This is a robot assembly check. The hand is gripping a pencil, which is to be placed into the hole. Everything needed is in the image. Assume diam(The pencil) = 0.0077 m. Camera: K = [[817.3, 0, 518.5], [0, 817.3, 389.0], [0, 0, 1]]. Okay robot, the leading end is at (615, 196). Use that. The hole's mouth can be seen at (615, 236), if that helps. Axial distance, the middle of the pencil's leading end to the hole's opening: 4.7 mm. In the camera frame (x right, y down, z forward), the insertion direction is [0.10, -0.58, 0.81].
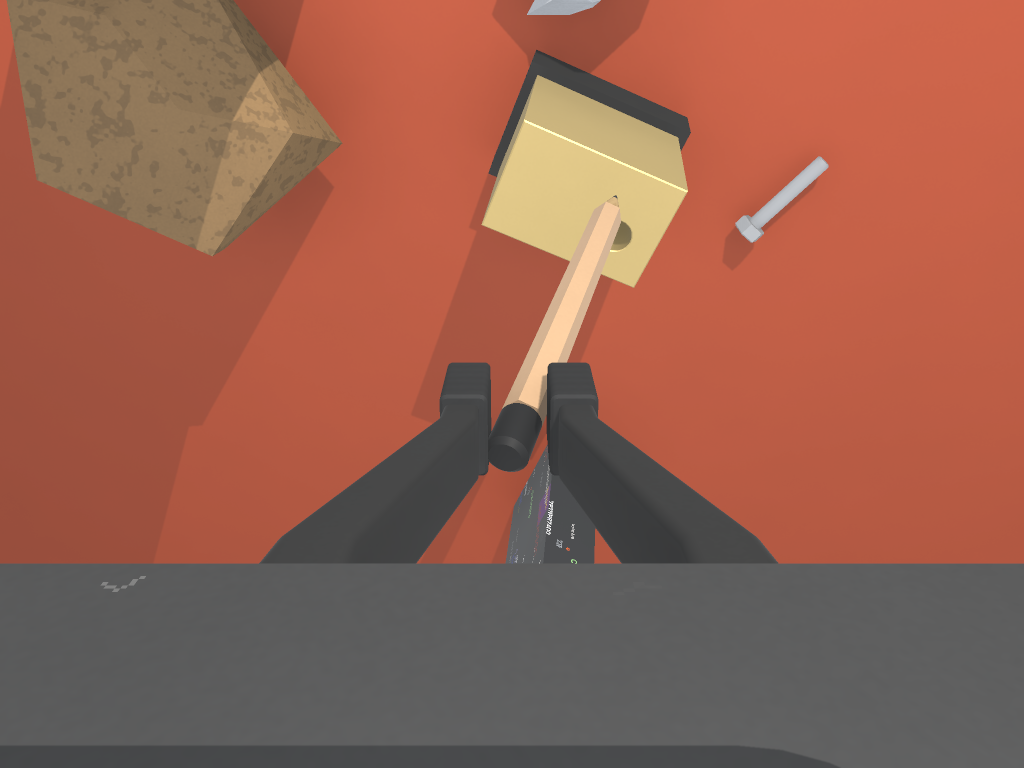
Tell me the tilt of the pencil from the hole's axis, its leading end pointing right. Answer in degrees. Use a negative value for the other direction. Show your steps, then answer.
Leading end at (615, 196)
50 mm back along its center line: (579, 282)
If it were straight, that would be at (615, 283)
The difference has a component of 36.1 px left
At about 4.49 px/mm, that's 36.1 / 4.49 = 8.0 mm
Its rear end leans asin(8.0 / 50) = 9° that way, so its leading end points right
So: 9
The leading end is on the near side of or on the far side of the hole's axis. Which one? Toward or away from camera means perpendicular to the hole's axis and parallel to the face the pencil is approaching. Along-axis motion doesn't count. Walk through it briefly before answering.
Leading end at (615, 196), hole at (615, 236)
Gap along the axis ≈ 4.7 mm
Pushed straight in, it lands at (615, 190)
Its miss has a component of 45.9 px to the near side
Scale that way ≈ 3.34 px/mm
Offset = 45.9 / 3.34 = 13.7 mm
So: near side
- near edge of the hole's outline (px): (615, 220)
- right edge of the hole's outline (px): (631, 235)
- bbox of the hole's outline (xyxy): [598, 220, 631, 251]
